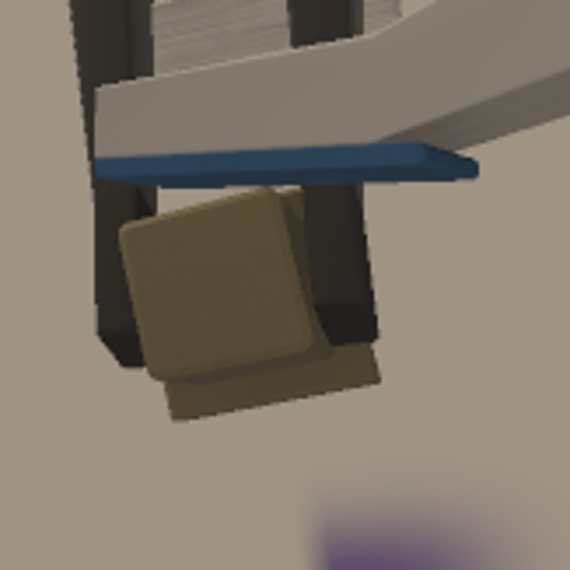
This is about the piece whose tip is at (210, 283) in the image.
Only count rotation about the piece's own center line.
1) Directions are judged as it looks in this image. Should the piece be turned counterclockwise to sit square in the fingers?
No
